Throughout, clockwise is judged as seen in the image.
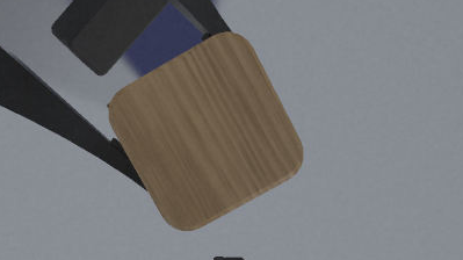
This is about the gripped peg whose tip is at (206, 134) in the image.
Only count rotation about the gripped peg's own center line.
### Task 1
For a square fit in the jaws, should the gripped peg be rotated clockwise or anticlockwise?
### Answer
Anticlockwise
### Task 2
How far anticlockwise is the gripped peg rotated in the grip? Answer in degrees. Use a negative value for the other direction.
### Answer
-18.8
